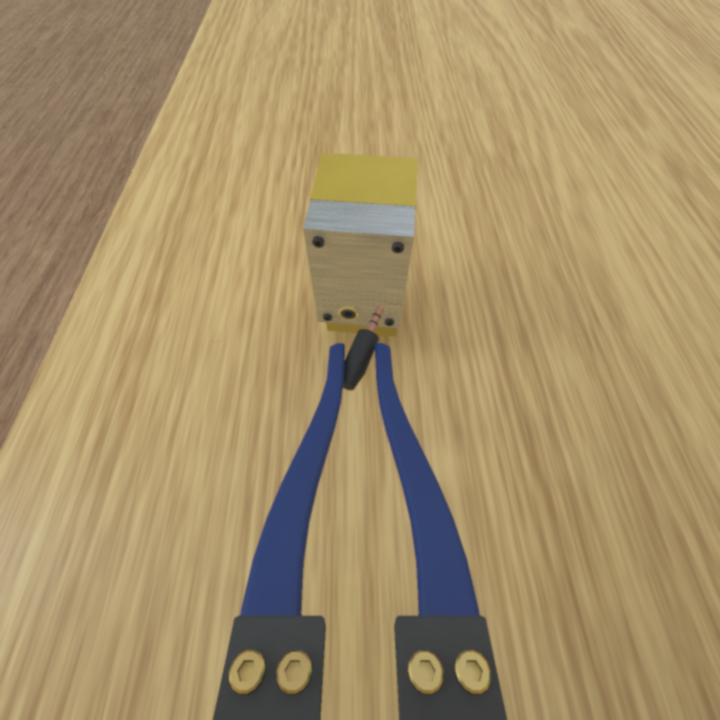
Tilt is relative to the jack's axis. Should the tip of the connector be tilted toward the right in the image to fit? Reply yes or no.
no
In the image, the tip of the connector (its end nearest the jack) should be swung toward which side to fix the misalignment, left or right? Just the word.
left
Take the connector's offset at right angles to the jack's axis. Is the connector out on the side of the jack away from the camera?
No
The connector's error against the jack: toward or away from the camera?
Toward
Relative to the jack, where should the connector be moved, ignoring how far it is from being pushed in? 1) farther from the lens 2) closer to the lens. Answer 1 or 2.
1
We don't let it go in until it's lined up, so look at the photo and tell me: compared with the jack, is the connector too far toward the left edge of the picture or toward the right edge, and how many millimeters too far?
Toward the right edge, 13.3 mm
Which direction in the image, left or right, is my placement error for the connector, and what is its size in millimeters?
Right, 13.3 mm
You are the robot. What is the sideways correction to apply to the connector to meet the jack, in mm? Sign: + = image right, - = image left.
-13.3 mm
